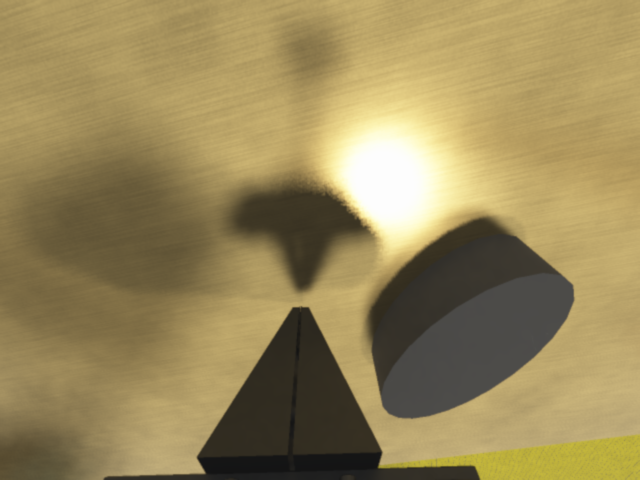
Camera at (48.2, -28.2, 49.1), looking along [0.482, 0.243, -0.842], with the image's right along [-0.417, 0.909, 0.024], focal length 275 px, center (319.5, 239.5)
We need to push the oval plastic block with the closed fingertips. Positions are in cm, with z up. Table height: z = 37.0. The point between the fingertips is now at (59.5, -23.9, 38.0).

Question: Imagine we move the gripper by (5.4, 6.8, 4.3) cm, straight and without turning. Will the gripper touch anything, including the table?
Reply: No

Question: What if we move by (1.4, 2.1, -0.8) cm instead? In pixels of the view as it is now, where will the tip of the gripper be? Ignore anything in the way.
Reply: (323, 325)
